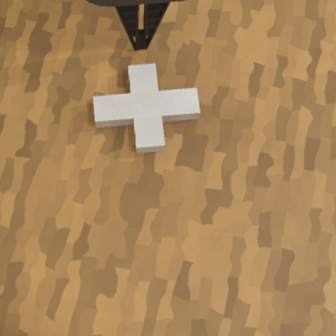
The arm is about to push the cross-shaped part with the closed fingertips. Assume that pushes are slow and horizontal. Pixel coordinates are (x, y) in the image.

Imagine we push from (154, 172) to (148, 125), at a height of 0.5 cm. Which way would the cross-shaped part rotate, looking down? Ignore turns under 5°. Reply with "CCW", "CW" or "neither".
neither
